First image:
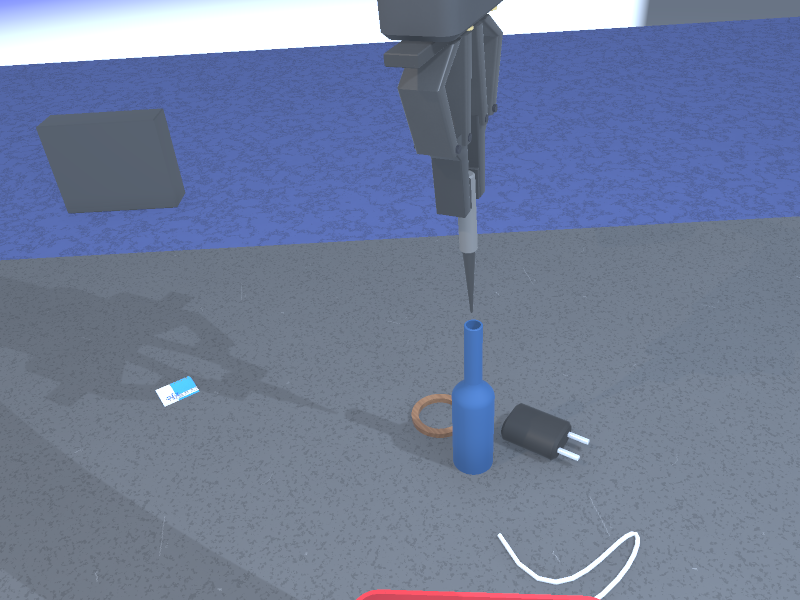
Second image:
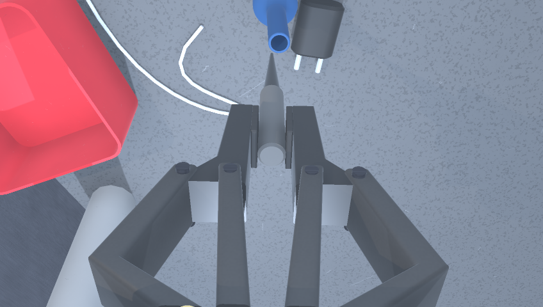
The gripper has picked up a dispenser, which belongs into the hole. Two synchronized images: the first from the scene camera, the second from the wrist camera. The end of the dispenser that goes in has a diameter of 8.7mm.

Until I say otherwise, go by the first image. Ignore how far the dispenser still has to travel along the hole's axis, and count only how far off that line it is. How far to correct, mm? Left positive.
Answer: -1.2 mm
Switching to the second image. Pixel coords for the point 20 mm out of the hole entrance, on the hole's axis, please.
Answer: (280, 58)
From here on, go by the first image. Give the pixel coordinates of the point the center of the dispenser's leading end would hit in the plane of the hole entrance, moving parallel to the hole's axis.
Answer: (471, 328)
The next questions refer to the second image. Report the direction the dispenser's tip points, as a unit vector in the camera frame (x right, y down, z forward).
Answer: [0.00, -0.57, 0.82]
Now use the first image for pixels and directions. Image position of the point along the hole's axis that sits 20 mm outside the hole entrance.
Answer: (473, 300)
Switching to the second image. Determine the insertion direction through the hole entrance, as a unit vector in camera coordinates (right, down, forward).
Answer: [-0.03, -0.59, 0.80]
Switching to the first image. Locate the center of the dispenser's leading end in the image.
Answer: (471, 311)
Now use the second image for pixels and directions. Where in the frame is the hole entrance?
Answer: (279, 43)
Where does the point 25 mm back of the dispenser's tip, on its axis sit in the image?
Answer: (271, 73)
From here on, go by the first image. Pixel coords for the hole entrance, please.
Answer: (473, 324)
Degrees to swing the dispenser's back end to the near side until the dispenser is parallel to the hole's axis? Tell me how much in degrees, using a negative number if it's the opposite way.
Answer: -1
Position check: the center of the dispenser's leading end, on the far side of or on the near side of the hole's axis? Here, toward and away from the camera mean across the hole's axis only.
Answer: Near side
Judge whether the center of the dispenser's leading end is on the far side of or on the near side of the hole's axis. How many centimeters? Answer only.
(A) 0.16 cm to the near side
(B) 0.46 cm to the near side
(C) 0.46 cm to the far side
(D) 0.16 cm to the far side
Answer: B
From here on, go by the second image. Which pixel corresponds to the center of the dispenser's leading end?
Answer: (271, 54)
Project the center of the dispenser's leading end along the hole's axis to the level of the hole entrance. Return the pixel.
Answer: (271, 43)
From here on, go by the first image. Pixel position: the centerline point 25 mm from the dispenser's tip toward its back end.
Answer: (470, 280)
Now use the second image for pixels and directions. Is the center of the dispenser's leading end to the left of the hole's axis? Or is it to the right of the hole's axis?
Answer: Left
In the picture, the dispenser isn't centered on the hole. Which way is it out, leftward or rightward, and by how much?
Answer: Leftward, 4.7 mm
